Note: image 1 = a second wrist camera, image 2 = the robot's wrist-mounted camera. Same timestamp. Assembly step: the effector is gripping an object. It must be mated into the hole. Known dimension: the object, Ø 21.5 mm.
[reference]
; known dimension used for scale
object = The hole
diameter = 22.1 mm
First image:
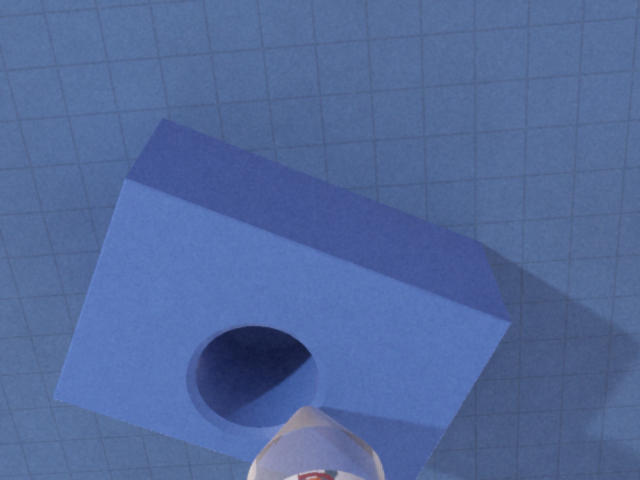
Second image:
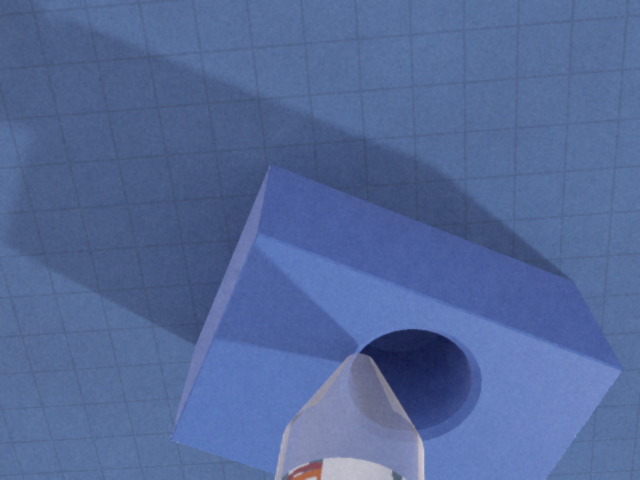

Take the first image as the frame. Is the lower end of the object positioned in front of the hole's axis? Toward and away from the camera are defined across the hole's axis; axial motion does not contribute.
no
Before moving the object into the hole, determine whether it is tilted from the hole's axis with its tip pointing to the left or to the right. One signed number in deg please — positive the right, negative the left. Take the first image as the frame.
-4
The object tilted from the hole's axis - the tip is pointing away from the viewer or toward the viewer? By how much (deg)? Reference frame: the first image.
7° away
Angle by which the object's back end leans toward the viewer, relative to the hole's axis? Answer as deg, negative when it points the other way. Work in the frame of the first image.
7
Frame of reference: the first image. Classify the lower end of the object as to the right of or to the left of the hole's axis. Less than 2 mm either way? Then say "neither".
right
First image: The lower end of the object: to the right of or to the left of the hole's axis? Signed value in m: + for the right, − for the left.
0.0097
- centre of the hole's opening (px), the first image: (256, 383)
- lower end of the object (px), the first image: (308, 419)
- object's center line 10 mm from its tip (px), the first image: (312, 451)
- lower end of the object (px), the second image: (359, 365)
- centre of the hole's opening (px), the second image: (410, 386)
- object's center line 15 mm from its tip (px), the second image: (354, 430)
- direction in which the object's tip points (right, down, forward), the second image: [0.10, -0.54, 0.84]
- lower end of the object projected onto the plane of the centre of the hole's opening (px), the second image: (359, 358)
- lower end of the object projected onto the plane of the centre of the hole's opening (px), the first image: (308, 411)
